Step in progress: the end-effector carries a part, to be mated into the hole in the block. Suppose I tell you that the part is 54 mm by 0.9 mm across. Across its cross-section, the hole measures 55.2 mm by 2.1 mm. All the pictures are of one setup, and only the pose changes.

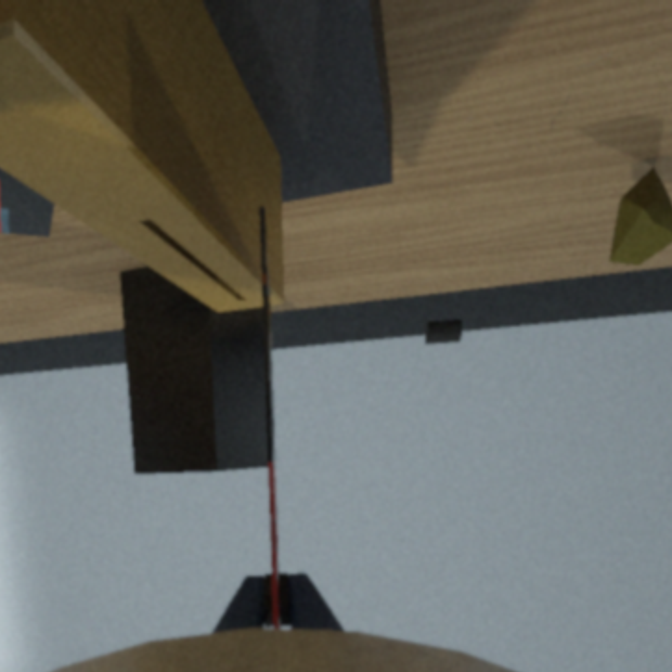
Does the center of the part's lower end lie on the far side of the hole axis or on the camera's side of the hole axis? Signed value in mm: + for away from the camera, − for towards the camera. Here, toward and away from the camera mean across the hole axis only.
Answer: -6
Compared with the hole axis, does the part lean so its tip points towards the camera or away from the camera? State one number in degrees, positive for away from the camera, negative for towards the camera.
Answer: 0
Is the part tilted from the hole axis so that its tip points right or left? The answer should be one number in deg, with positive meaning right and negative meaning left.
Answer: 0
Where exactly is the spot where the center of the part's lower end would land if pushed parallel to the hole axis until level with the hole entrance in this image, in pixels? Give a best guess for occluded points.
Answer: (265, 256)

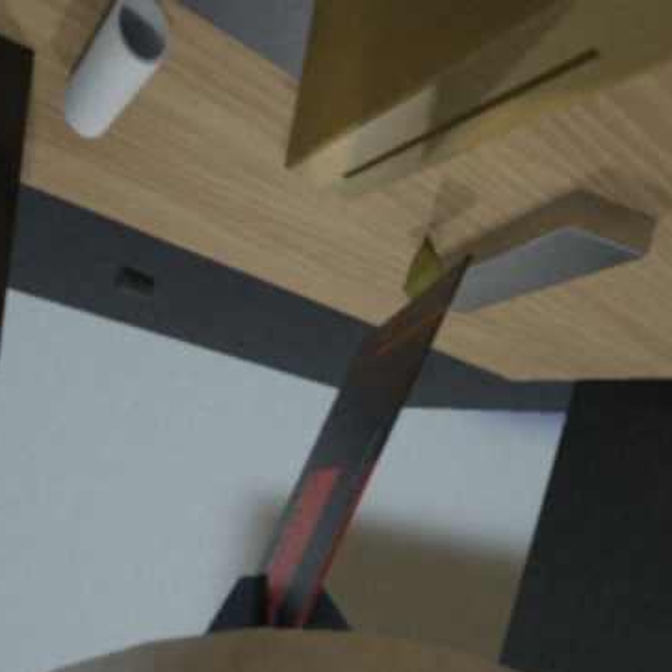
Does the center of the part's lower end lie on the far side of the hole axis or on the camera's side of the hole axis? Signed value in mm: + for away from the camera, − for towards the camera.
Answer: 21
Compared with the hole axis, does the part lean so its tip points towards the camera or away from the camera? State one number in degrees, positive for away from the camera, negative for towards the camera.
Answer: 11
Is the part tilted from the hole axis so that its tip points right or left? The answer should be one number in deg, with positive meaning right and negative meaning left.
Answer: 12
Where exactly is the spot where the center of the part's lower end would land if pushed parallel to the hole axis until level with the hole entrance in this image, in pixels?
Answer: (432, 186)

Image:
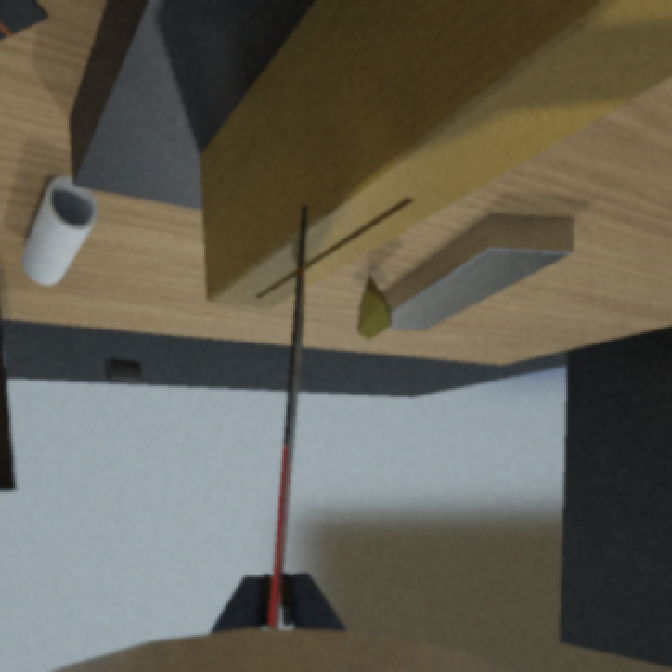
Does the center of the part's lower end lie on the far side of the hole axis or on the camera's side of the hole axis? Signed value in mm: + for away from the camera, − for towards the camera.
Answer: -1
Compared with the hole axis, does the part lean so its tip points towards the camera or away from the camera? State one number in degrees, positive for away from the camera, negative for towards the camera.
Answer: 4
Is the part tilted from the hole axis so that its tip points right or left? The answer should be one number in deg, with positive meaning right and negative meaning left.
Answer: 6
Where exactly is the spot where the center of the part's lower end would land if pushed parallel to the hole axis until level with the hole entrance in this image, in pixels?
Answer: (303, 257)

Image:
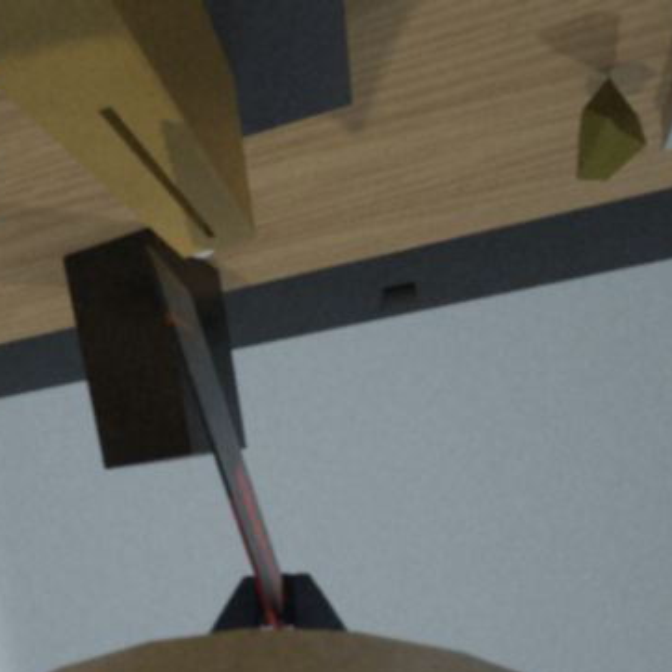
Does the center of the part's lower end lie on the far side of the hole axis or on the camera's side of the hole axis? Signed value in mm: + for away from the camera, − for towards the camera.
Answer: -1
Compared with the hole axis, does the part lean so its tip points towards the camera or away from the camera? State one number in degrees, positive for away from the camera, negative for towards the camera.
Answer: -7
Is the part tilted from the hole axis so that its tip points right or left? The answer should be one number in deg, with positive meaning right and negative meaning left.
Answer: -10
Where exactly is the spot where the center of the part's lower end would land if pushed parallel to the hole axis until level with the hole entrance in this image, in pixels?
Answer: (156, 188)

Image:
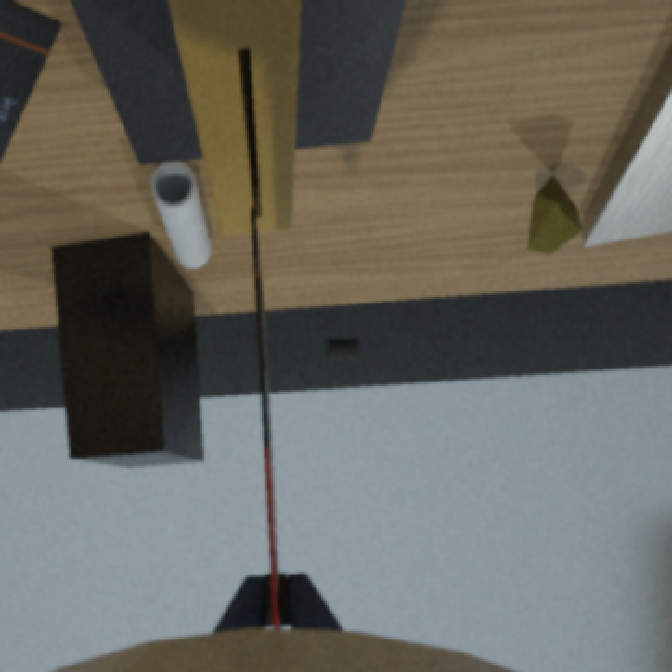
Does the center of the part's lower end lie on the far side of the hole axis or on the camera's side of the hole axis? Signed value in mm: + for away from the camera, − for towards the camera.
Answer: 0
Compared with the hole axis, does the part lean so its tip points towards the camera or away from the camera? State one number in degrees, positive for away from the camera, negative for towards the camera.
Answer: 0
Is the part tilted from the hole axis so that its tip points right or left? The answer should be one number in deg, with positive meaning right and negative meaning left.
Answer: 0
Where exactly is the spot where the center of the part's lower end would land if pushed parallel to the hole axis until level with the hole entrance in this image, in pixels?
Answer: (252, 152)

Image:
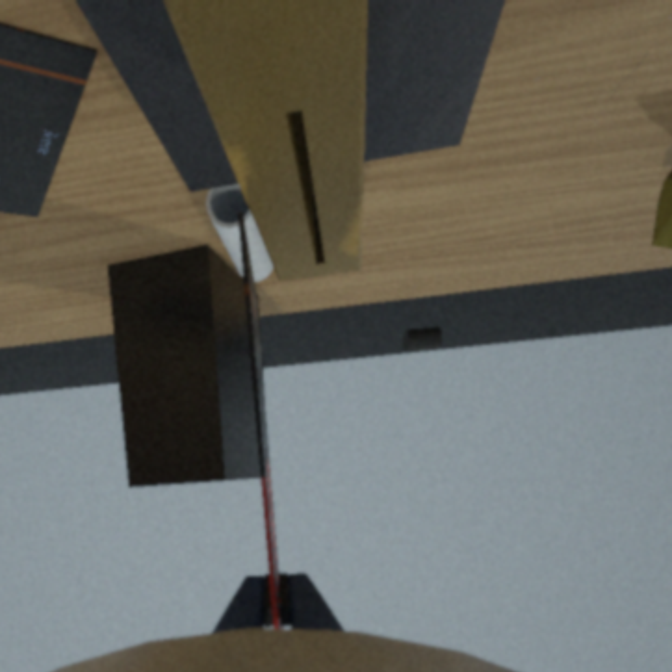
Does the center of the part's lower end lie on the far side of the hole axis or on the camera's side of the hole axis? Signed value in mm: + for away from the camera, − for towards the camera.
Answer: 11
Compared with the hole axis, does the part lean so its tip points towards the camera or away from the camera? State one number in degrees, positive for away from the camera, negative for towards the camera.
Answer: -6
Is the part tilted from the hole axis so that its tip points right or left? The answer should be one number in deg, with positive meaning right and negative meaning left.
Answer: -1
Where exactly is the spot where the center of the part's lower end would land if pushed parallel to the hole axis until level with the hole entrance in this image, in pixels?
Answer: (247, 241)

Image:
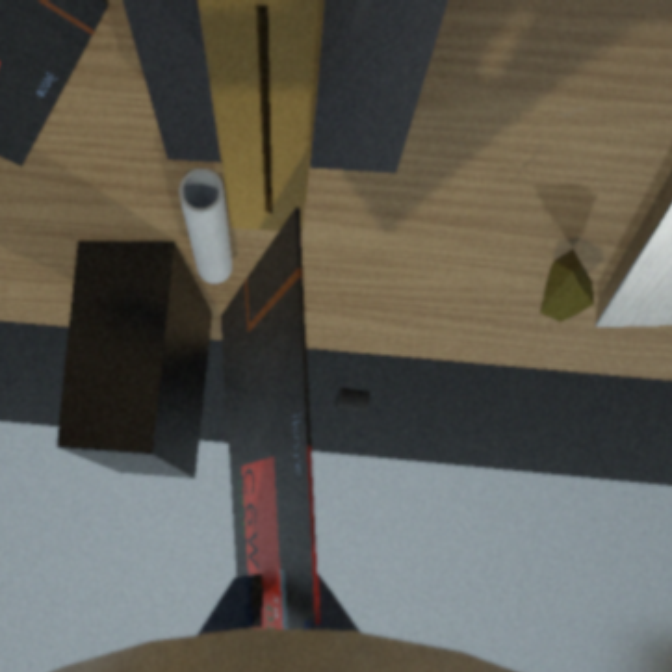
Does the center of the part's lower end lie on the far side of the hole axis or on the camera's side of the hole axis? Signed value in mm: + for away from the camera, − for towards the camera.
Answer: 3
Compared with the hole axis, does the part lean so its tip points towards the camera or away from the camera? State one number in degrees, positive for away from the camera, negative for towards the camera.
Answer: -5
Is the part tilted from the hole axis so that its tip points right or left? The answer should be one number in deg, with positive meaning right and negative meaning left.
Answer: -9
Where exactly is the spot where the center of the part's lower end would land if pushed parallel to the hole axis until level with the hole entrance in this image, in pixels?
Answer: (265, 143)

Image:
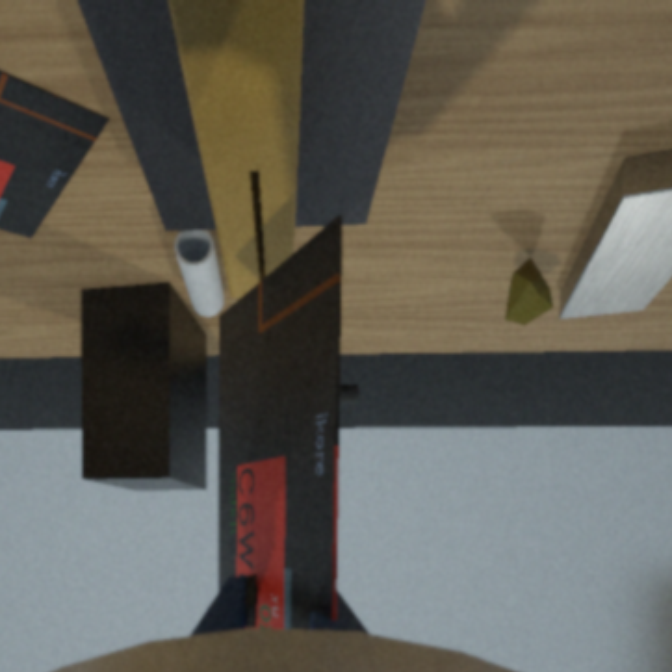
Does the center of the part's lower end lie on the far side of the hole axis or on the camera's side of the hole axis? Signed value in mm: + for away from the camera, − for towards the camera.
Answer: -23
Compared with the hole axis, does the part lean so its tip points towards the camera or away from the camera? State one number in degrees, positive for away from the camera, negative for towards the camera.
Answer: -1
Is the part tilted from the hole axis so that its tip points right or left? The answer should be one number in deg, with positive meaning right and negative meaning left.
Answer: 0
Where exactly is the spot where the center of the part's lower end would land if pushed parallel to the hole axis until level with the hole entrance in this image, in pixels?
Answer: (269, 184)
